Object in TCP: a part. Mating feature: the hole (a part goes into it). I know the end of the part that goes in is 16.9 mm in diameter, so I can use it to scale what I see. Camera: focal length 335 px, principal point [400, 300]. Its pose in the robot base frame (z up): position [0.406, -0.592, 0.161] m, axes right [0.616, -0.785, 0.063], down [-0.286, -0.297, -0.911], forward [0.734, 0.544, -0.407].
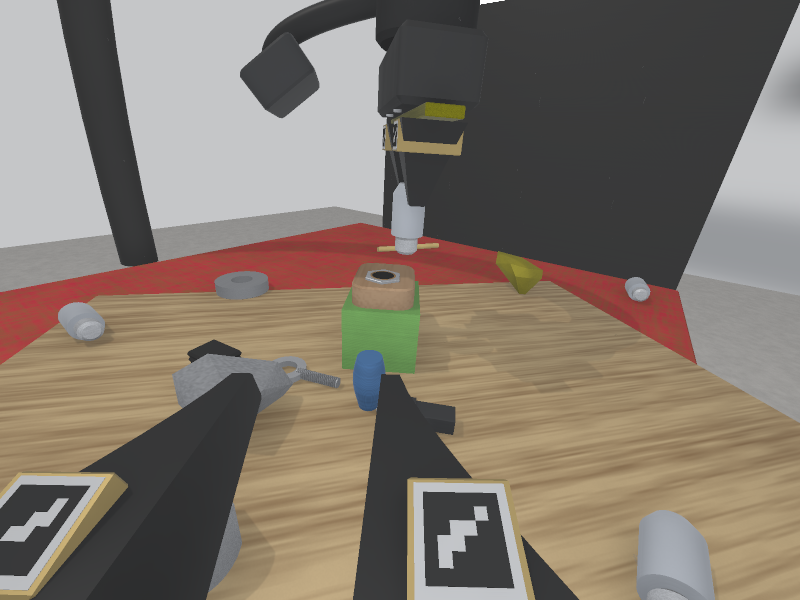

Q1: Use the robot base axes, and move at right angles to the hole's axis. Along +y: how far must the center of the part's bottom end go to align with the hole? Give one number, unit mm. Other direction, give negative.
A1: 11
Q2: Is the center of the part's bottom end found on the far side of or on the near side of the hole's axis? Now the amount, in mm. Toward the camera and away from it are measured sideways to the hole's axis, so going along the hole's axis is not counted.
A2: Can't tell exactly from this view: probably between 1 mm to the near side and 9 mm to the far side. A closer look or another angle would help.
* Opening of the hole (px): [383, 275]
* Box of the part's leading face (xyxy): [397, 250, 413, 254]
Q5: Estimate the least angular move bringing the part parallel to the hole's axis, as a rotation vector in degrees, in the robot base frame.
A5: [0, 0, 0]
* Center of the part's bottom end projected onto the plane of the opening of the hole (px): [403, 275]
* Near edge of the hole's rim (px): [382, 279]
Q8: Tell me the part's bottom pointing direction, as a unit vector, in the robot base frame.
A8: [0.00, 0.00, -1.00]
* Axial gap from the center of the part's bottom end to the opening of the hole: 19 mm
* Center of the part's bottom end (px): [405, 252]
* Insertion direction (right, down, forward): [-0.06, 0.91, 0.41]
